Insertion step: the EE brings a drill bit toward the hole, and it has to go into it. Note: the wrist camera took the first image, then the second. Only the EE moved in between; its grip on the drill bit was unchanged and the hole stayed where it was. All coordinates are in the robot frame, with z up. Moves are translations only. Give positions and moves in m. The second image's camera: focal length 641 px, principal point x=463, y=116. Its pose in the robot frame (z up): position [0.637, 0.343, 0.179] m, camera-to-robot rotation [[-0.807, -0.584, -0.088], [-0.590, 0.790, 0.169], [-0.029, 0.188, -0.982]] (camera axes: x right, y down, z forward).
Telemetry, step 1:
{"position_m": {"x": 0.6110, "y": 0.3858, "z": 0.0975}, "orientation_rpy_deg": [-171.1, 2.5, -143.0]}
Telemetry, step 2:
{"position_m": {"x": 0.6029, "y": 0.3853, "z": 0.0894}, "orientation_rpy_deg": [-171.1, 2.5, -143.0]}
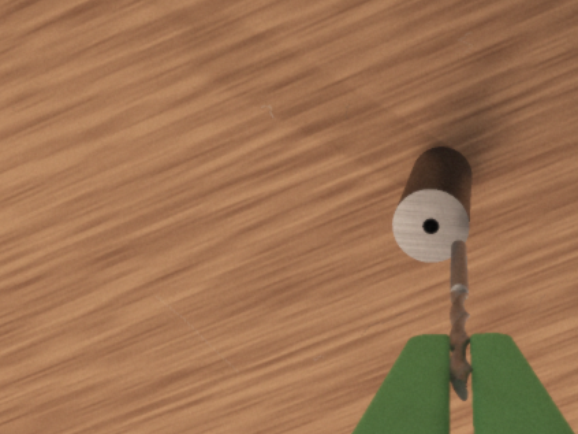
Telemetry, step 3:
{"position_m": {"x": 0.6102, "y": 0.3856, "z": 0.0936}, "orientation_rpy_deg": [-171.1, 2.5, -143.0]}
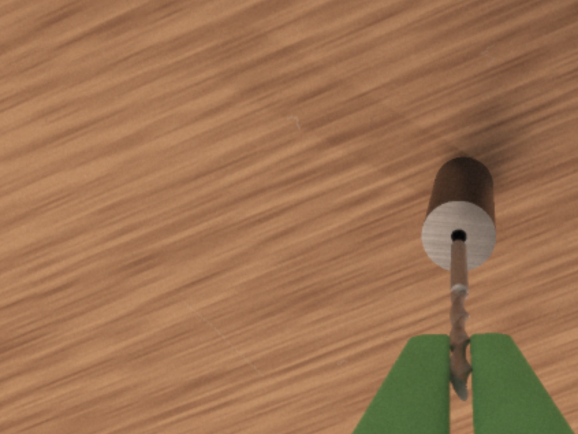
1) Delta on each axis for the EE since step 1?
{"x": -0.0008, "y": -0.0002, "z": -0.0039}
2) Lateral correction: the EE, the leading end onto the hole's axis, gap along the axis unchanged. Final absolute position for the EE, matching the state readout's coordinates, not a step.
{"x": 0.6093, "y": 0.3874, "z": 0.0936}
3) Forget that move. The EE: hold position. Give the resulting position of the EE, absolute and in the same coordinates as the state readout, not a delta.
{"x": 0.6102, "y": 0.3856, "z": 0.0936}
